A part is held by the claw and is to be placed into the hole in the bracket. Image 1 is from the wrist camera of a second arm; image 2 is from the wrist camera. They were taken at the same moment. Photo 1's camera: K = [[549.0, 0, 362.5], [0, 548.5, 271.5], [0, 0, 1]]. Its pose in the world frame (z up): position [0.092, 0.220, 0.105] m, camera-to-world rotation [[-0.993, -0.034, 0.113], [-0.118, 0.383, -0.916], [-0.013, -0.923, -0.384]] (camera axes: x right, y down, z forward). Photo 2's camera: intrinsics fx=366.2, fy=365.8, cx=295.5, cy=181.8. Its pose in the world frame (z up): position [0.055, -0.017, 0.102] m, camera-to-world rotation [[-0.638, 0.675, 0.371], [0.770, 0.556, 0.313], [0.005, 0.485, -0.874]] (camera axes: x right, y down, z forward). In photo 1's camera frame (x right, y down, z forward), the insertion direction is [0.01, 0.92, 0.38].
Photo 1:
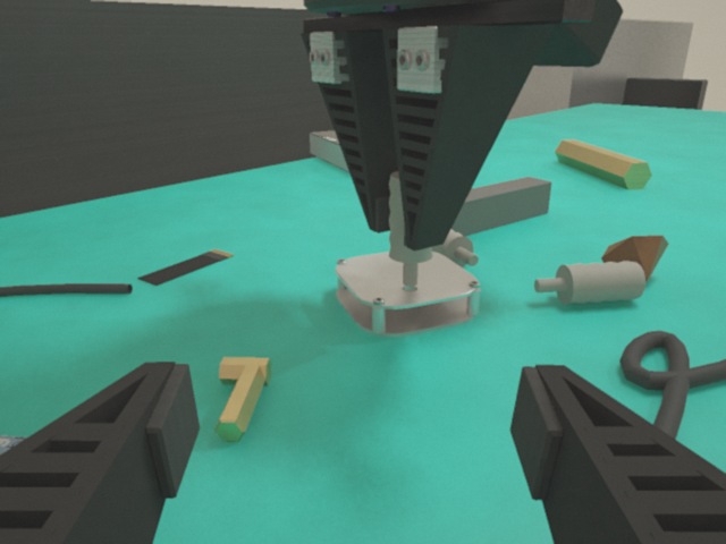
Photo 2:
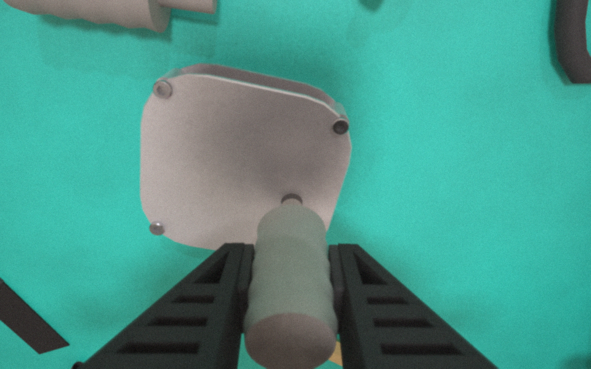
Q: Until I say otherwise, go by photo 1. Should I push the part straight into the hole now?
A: Yes. It's lined up and straight, so push it straight in.
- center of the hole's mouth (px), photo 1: [409, 288]
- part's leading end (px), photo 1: [410, 283]
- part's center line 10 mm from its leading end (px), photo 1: [410, 260]
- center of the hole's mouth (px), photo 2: [291, 202]
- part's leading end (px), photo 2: [291, 207]
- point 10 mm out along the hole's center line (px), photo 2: [291, 223]
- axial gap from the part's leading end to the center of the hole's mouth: 2.2 mm
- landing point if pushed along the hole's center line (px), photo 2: [291, 202]
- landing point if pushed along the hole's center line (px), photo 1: [409, 288]
